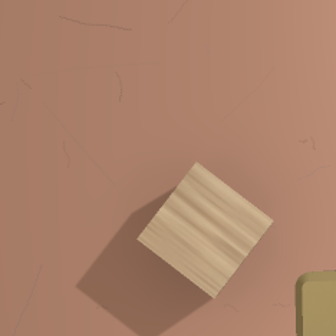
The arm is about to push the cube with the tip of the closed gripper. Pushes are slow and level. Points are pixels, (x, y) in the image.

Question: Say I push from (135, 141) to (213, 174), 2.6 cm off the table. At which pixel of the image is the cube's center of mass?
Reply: (207, 231)

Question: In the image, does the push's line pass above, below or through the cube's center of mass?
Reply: Above it

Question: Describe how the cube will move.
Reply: It slides, and turns clockwise by about 25° (seen from above).
